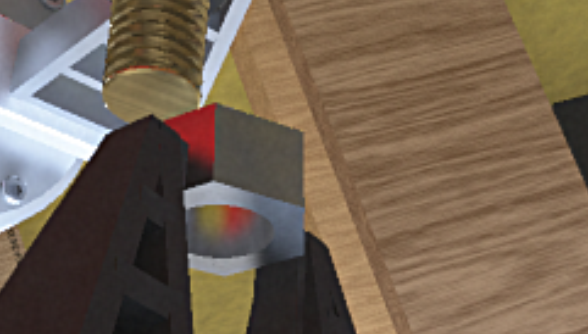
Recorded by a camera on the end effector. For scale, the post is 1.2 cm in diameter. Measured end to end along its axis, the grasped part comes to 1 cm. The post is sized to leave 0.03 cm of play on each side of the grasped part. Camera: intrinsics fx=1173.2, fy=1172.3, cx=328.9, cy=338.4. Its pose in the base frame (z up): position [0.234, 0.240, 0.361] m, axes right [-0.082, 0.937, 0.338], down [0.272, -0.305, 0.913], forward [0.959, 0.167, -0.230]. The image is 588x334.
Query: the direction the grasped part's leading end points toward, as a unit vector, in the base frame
[0.14, 0.33, -0.93]
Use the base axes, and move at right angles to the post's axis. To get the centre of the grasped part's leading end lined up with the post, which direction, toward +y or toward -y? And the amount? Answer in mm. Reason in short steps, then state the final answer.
Move to the right ≈ -8.5 mm, along [0.07, 0.92, 0.37]
Move away from the viewer ≈ -1.1 mm, along [0.98, -0.12, 0.12]
y: -8.5 × 0.92 + -1.1 × -0.12 = -7.7 mm
Answer: -y, 7.7 mm
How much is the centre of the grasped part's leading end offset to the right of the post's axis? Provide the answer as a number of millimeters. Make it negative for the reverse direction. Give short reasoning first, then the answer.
Leading end at (220, 156), post at (151, 101)
Gap along the axis ≈ 5.8 mm
Pushed straight on, it lands at (223, 114)
Its miss has a component of 72.9 px to the right
Scale that way ≈ 8.53 px/mm
Offset = 72.9 / 8.53 = 8.5 mm
Answer: 8.5
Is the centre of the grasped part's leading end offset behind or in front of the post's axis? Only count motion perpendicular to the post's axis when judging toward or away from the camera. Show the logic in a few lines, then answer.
Leading end at (220, 156), post at (151, 101)
Gap along the axis ≈ 5.8 mm
Pushed straight on, it lands at (223, 114)
Its miss has a component of 5.7 px away from the viewer
Scale that way ≈ 5.03 px/mm
Offset = 5.7 / 5.03 = 1.1 mm
Answer: behind
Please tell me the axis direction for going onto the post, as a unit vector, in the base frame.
[0.16, 0.36, -0.92]
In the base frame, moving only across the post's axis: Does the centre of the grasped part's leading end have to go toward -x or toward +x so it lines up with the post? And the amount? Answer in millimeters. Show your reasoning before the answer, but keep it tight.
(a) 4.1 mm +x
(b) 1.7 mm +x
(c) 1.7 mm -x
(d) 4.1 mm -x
Move to the right ≈ -8.5 mm, along [0.07, 0.92, 0.37]
Move away from the viewer ≈ -1.1 mm, along [0.98, -0.12, 0.12]
x: -8.5 × 0.07 + -1.1 × 0.98 = -1.7 mm
Answer: c
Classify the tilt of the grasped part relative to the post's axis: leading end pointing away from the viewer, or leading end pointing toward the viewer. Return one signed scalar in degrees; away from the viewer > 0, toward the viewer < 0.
-1
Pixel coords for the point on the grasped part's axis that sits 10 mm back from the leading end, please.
(219, 231)
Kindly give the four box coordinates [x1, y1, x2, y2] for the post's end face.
[101, 70, 200, 130]
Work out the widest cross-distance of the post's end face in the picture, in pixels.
99 px
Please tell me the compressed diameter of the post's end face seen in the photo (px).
58 px
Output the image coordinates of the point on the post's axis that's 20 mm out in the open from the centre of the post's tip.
(137, 250)
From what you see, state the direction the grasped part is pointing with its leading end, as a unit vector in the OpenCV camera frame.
[-0.02, -0.92, 0.40]
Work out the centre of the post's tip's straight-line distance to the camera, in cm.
14.2 cm
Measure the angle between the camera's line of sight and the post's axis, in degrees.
54°
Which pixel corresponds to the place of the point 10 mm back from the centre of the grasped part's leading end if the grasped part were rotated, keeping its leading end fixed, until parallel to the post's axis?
(216, 229)
